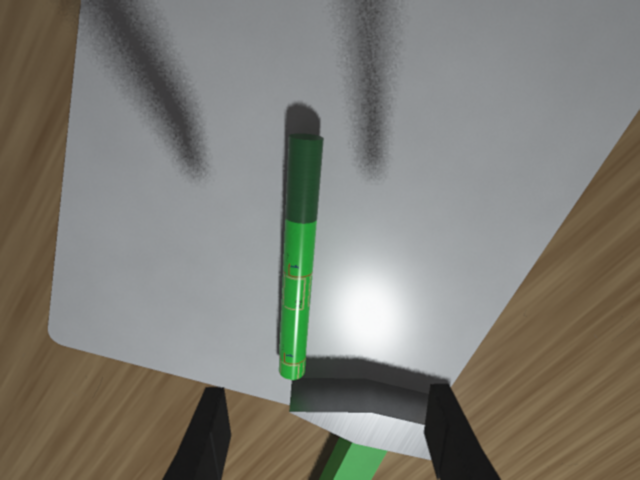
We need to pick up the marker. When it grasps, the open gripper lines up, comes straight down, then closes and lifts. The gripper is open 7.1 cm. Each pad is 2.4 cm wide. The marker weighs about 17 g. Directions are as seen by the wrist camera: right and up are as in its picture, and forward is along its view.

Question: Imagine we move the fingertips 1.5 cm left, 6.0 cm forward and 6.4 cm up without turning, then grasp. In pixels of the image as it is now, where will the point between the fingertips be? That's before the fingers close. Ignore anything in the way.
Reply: [296, 234]

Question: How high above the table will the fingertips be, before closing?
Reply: 0.9 cm

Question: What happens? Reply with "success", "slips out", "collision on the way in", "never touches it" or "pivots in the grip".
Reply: success

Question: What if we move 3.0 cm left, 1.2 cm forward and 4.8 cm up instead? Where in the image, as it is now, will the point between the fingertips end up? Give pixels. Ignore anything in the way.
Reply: [250, 274]

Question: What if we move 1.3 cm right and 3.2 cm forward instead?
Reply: [355, 378]

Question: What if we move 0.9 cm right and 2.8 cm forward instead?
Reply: [347, 381]

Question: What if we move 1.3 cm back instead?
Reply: [328, 428]
